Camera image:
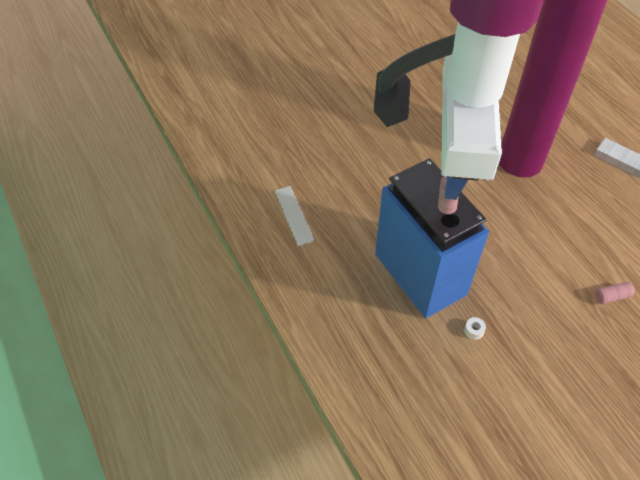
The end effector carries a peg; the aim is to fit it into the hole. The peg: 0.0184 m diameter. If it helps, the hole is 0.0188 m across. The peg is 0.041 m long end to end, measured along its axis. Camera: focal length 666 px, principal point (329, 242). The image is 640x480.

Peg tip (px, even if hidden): (447, 207)
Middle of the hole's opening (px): (450, 220)
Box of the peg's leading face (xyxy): [439, 201, 455, 213]
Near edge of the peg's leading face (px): (445, 213)
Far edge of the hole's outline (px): (451, 213)
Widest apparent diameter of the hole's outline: 19 px
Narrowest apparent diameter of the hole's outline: 15 px
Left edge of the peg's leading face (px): (439, 206)
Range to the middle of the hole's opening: 67.4 cm
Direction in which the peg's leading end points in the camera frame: [0.07, 0.57, 0.82]
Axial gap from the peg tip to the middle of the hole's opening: 11 mm
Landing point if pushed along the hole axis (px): (445, 214)
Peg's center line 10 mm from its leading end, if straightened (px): (448, 201)
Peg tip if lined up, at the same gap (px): (451, 213)

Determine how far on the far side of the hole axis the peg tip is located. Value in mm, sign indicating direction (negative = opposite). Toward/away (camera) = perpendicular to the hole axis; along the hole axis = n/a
+6

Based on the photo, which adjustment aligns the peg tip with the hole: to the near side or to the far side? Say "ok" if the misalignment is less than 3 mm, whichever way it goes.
Near side

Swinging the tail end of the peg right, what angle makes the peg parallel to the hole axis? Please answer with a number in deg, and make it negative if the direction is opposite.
+4.3

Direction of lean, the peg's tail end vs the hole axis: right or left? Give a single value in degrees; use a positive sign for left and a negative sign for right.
+4.3
